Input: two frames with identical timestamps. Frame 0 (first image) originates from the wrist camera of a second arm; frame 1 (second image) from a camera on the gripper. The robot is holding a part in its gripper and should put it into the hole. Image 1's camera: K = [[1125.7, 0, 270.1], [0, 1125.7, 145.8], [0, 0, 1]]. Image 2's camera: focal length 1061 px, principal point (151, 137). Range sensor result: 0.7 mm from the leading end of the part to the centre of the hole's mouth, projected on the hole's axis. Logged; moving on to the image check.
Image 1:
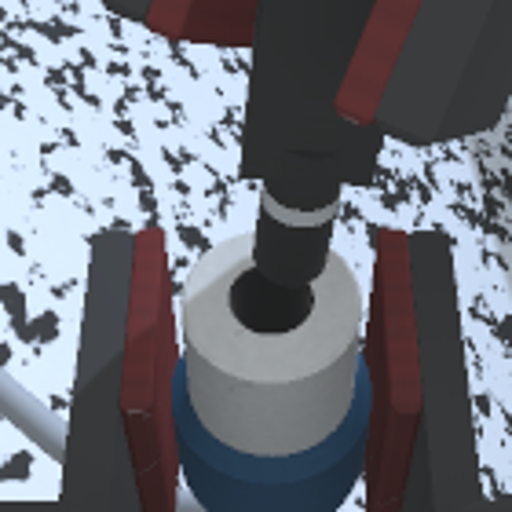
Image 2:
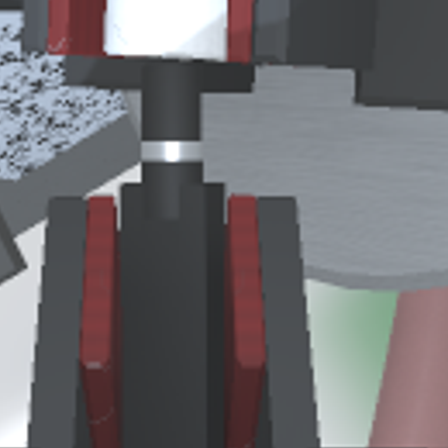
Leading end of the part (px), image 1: (289, 257)
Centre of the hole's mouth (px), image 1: (271, 298)
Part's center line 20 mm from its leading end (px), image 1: (325, 49)
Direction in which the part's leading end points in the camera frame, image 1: [-0.10, 0.69, 0.71]
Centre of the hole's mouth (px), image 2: (175, 58)
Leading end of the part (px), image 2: (171, 65)
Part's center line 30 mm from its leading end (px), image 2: (172, 409)
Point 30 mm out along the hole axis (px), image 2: (156, 382)
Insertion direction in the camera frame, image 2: [0.06, -1.00, -0.06]
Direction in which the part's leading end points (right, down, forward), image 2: [0.00, -1.00, 0.03]
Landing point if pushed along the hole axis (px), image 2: (171, 57)
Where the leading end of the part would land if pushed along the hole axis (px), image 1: (289, 263)
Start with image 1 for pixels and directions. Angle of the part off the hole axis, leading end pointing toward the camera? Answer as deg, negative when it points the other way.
+3
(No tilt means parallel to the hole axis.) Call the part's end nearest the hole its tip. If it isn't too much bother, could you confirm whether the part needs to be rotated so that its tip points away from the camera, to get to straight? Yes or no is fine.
Yes
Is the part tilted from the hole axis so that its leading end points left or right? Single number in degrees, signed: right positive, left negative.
-5
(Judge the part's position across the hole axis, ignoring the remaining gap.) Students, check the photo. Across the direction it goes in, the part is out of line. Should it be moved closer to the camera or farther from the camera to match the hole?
Closer
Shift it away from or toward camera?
Toward
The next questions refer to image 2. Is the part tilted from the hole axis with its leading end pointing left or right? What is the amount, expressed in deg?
Left, 3 deg
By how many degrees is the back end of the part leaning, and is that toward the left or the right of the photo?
3°, toward the right.
